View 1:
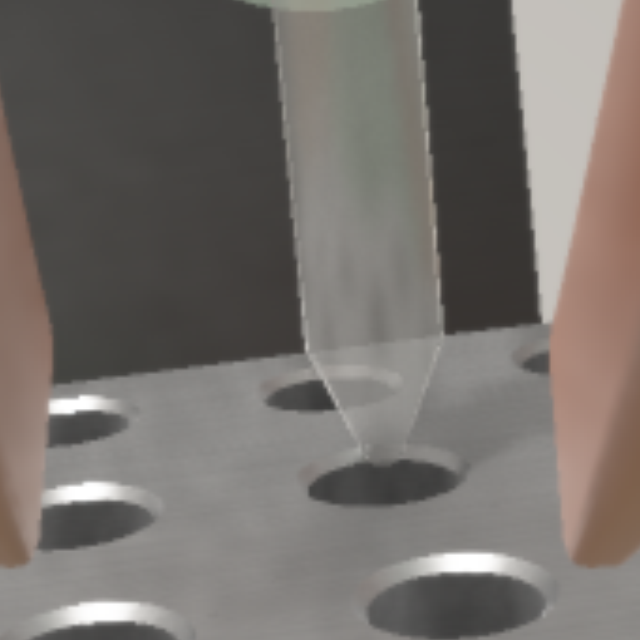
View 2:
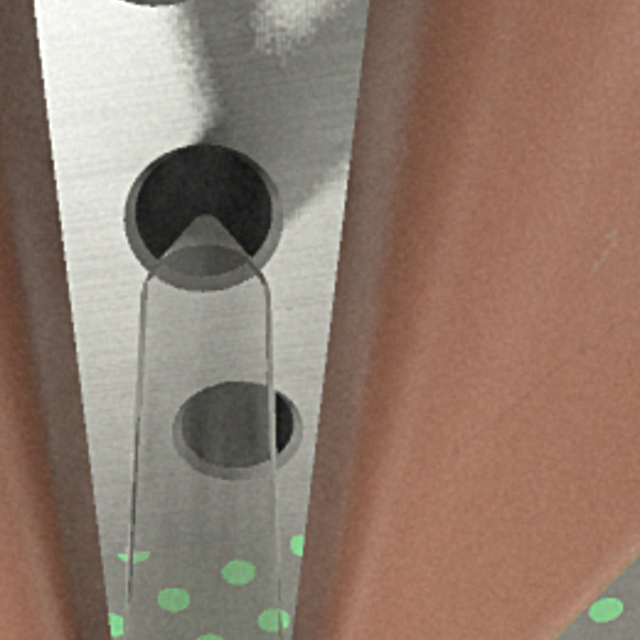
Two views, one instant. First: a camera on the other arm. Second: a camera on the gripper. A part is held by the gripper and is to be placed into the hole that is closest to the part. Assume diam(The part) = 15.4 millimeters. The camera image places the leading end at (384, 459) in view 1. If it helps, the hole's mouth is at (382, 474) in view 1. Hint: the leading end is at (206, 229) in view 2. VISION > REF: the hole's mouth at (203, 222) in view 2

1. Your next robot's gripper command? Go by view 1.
It's lined up and straight, so slide it straight in.
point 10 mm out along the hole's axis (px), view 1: (376, 390)
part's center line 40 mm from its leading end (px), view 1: (354, 108)
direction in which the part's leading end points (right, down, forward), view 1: [0.09, 0.95, 0.31]
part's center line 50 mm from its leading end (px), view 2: (203, 539)
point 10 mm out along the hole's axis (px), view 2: (203, 274)
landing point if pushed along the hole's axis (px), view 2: (206, 220)
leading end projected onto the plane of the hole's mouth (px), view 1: (385, 473)
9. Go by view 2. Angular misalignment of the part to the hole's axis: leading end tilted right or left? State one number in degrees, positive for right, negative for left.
0.4
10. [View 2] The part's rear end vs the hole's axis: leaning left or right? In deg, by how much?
left, 0.4°
